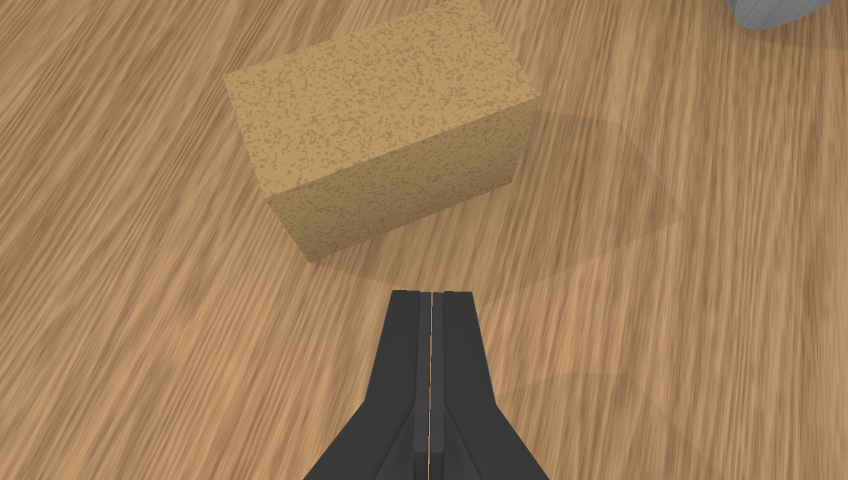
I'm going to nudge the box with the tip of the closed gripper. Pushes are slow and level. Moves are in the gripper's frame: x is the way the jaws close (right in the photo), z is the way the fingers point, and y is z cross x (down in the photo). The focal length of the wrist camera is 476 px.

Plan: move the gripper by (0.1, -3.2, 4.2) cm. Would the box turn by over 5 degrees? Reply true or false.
true

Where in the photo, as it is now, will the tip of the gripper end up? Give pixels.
(437, 129)

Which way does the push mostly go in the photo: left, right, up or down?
up

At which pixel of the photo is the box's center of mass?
(386, 136)

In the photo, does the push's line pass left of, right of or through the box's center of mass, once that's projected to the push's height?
Right of it

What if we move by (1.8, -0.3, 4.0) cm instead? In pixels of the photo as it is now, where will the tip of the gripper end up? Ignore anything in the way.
(497, 230)

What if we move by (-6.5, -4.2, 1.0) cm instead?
(98, 121)

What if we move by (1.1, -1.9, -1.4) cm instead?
(495, 304)
